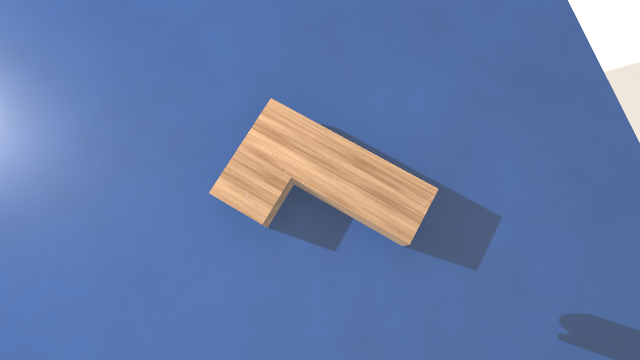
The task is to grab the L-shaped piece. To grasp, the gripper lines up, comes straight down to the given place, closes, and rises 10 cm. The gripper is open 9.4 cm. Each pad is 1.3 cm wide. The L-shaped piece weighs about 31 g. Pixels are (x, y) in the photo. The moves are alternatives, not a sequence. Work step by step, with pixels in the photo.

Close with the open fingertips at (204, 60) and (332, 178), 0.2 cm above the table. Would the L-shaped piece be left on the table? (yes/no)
Way in: a finger hits the L-shaped piece at (345, 165).
Answer: yes

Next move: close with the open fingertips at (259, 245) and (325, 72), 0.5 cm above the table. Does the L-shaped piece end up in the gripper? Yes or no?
Way in: clear.
The fingers overlap it by 1.0 cm from their tips.
Width at the pads: 5.6 cm
Once gripped, the pads press on it about 10° from head-on.
Weight: about 31 g
Center of mass: (318, 175), 1.6 cm horizontally from the middle of where it's gripped
The pads can hold that.
Answer: Yes
